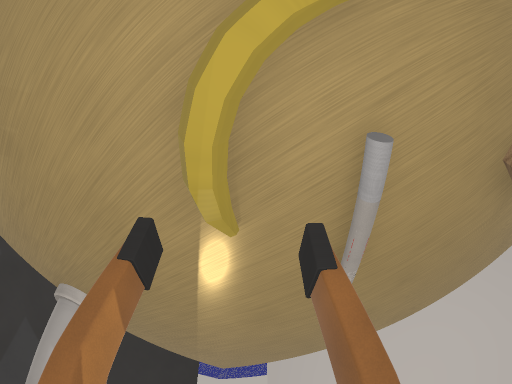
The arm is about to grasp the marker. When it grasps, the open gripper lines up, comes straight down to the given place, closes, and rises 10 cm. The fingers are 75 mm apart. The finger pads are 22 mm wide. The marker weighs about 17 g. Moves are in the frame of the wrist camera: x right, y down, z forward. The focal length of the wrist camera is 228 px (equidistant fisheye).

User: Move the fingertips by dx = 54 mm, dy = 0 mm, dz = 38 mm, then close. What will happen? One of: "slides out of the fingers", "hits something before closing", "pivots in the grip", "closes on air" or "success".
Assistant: hits something before closing

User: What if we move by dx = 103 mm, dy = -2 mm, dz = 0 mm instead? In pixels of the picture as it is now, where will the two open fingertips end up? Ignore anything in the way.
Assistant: (353, 231) and (445, 226)

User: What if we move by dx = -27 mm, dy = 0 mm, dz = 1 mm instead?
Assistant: (118, 231) and (249, 240)

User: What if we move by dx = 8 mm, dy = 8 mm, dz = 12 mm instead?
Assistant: (181, 245) and (310, 249)
